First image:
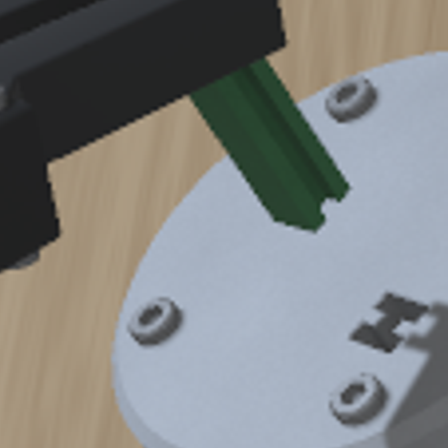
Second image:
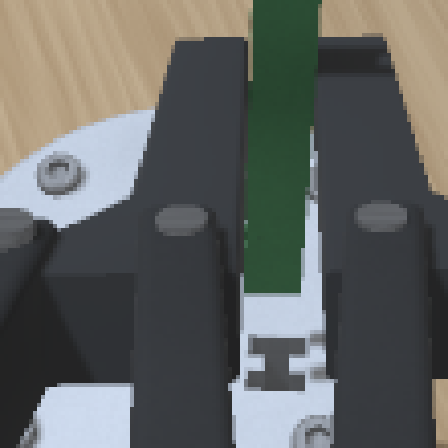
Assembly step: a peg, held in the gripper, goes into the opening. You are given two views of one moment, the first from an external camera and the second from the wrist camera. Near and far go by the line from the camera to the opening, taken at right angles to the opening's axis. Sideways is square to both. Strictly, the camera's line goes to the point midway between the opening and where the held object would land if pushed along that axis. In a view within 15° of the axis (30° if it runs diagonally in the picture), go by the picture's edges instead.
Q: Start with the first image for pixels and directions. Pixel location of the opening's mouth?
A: x=388, y=321

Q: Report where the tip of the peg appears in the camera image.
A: x=312, y=205

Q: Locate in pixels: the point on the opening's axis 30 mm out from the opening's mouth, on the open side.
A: x=270, y=151

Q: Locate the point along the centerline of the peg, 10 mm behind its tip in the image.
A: x=274, y=147

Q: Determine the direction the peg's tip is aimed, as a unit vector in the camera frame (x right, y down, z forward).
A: [0.41, 0.68, 0.61]

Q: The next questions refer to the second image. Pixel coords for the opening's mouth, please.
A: x=277, y=362

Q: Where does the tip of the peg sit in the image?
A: x=272, y=269

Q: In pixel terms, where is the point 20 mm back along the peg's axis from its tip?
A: x=277, y=171

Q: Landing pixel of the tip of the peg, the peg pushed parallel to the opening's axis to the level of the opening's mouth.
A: x=273, y=357

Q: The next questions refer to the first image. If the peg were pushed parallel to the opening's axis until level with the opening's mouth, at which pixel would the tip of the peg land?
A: x=389, y=316

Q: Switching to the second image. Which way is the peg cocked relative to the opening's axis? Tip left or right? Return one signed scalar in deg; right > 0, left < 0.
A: -2.0

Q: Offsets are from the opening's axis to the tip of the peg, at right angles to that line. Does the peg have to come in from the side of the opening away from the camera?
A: Yes

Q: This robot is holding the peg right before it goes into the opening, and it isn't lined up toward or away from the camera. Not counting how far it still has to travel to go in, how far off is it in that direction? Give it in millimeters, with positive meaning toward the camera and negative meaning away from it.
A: -0.8 mm
